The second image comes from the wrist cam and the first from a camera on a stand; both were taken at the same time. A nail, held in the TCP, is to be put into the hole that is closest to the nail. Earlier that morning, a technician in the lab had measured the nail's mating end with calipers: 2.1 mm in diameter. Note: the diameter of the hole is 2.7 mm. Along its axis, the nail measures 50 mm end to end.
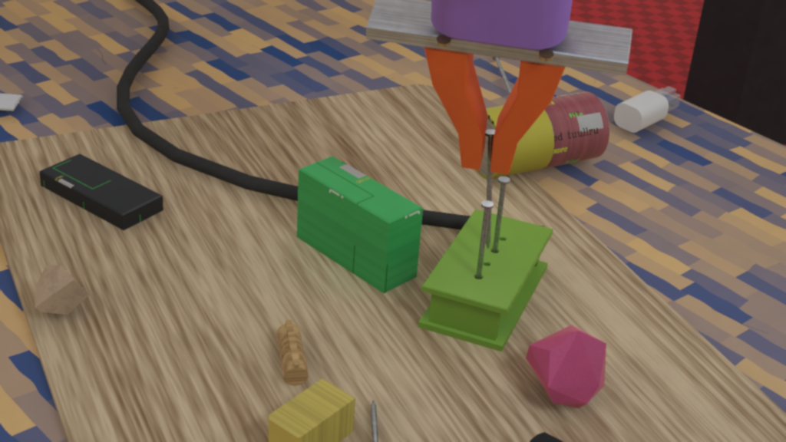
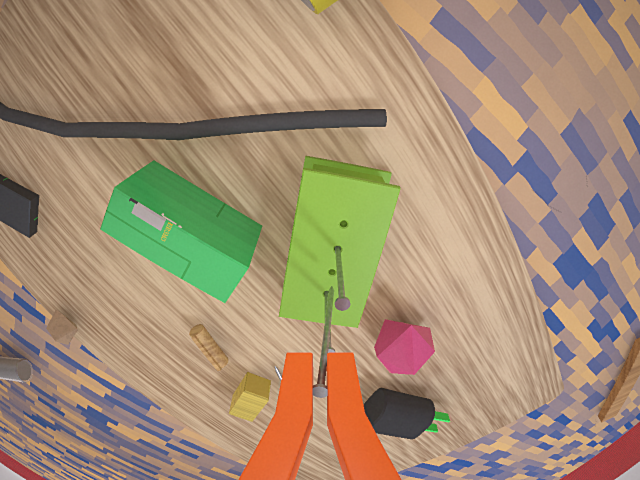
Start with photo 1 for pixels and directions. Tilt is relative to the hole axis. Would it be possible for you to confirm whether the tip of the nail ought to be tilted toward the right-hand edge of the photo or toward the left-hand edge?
It ought to be tilted toward the left-hand edge.
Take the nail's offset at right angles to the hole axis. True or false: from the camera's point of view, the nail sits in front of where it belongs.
True
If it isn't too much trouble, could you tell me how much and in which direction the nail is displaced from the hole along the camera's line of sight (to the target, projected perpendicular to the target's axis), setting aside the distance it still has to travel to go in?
1 mm toward the camera
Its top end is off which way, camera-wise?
Away from the camera.
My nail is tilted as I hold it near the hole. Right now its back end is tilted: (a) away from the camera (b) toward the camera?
a
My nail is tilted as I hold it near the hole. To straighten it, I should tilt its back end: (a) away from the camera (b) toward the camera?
b
